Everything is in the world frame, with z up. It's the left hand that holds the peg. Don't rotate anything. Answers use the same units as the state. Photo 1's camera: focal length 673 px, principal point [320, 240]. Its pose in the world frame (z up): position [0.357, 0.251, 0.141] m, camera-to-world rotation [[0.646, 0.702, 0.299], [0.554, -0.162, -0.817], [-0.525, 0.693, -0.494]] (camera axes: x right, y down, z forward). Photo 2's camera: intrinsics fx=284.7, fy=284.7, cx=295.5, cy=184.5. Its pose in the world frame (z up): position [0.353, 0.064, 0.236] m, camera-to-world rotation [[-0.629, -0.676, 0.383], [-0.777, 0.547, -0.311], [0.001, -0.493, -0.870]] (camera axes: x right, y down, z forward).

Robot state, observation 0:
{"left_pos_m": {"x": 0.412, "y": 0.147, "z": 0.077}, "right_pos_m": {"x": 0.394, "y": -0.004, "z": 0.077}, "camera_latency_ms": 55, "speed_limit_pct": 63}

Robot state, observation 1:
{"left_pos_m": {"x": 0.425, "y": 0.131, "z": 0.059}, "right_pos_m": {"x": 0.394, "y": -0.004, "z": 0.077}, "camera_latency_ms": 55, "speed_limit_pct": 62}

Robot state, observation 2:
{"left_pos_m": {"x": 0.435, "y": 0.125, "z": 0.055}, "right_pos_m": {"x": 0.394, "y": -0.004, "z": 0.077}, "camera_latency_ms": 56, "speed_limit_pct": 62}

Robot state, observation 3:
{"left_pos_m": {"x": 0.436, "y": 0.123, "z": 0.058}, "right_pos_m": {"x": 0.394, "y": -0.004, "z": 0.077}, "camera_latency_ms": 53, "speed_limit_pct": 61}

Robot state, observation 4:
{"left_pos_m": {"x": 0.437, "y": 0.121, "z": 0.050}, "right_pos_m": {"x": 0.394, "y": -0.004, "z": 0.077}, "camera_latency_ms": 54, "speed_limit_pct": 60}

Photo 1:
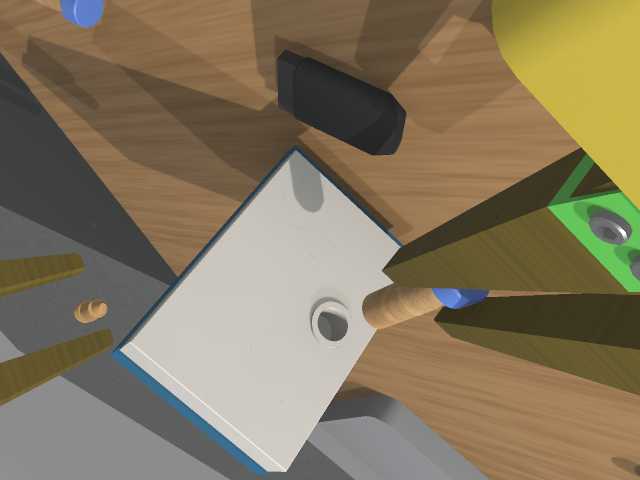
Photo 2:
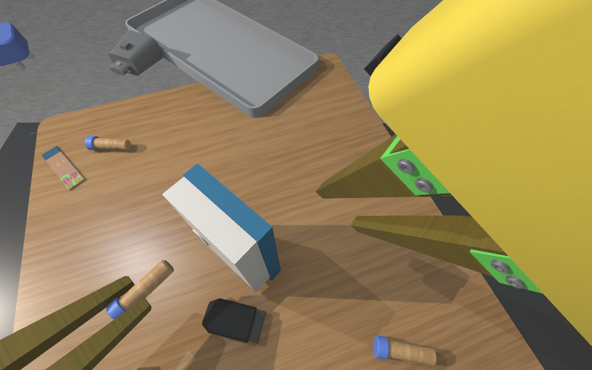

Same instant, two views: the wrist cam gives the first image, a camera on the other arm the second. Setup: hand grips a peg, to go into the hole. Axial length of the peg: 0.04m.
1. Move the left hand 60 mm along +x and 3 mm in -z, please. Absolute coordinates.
{"x": 0.497, "y": 0.121, "z": 0.047}
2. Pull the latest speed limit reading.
60%
